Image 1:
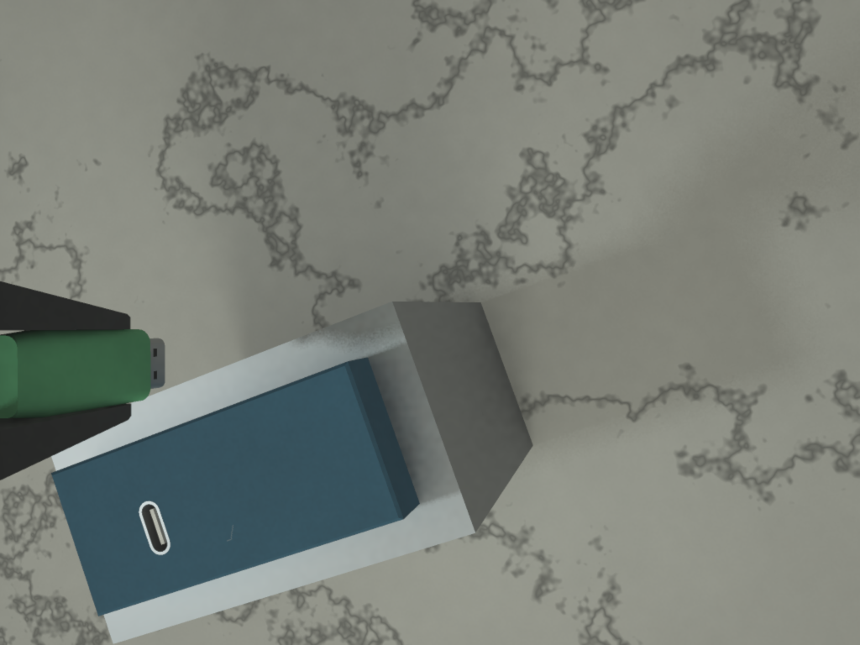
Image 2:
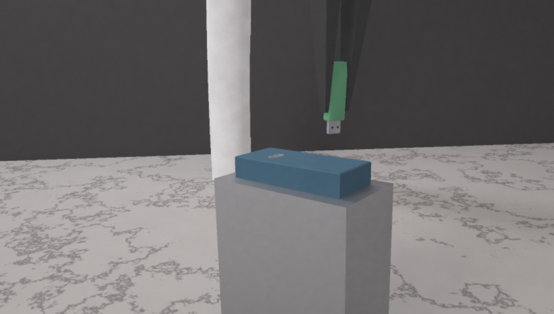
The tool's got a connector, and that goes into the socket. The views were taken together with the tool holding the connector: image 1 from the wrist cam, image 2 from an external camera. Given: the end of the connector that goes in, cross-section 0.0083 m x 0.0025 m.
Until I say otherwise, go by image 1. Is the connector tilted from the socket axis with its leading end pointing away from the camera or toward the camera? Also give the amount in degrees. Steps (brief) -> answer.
Leading end at [158, 362]
30 mm back along its center line: [38, 373]
If it were straight, that would be at [28, 379]
The difference has a component of 10.8 px toward the camera
At about 6.57 px/mm, that's 10.8 / 6.57 = 1.6 mm
Its rear end leans asin(1.6 / 30) = 3° that way, so its leading end points away from the camera
=> away, 3 deg
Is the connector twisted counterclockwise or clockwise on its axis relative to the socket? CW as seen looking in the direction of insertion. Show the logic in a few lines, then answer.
Across its leading end, its midline runs from [158, 338] to [159, 387]
Matched to the socket, that would run from [151, 339] to [166, 386]
So it's rolled about 20° clockwise
=> clockwise
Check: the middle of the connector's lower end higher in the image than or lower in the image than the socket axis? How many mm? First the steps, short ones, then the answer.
Leading end at [158, 362], socket at [154, 527]
Gap along the axis ≈ 9.7 mm
Pushed straight in, it lands at [189, 359]
Its miss has a component of 151.1 px up in the image
Scale that way ≈ 5.55 px/mm
Offset = 151.1 / 5.55 = 27.2 mm
=> higher, 27.2 mm
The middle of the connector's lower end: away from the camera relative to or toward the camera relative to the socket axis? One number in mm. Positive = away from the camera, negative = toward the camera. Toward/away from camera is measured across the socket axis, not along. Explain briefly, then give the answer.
Image 1: leading end at [158, 362], socket at [154, 527]
Image 2: leading end at [333, 133], socket at [276, 155]
Let g be the gap along the axis, d the offset away from image 1's camera, and s the offset downward in image 1
s ≈ -27.2 mm
In image 1 it looks -10.7 mm out along the axis: 0.59 g + 0.8 d + 0.12 s = -10.7
In image 2 it looks 11.3 mm out along the axis: 0.98 g + 0.14 d - 0.15 s = 11.3
Solving: g = 9.7 mm, d = -16.5 mm
=> -16.5
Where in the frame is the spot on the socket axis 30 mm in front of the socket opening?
[36, 583]
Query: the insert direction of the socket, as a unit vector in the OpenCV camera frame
[0.24, -0.03, 0.97]
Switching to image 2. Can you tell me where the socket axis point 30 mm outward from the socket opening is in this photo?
[274, 97]
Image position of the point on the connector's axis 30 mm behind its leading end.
[336, 75]
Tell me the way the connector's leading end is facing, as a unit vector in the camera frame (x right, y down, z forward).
[-0.02, 0.97, 0.24]
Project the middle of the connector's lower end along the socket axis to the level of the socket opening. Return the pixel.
[333, 151]
